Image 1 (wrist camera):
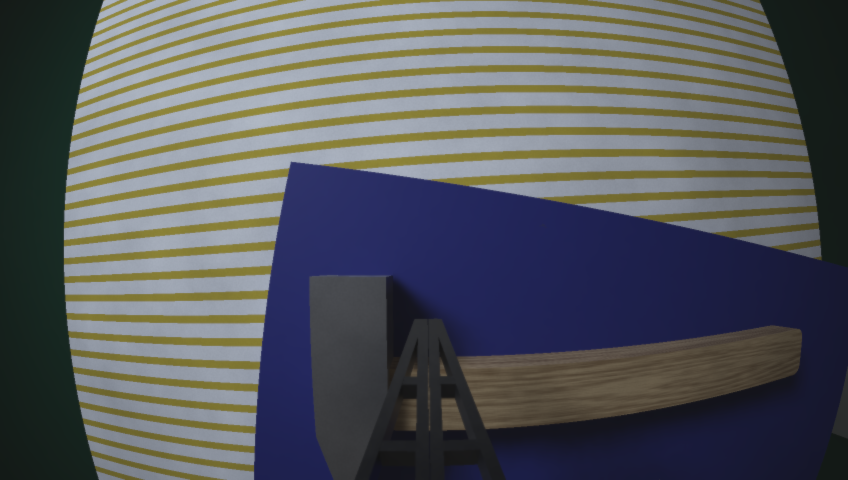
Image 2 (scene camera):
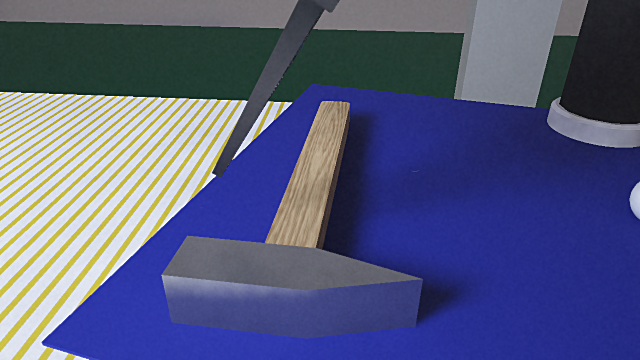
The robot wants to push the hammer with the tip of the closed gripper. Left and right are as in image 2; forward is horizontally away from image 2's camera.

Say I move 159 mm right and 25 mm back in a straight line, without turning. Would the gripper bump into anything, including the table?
No.
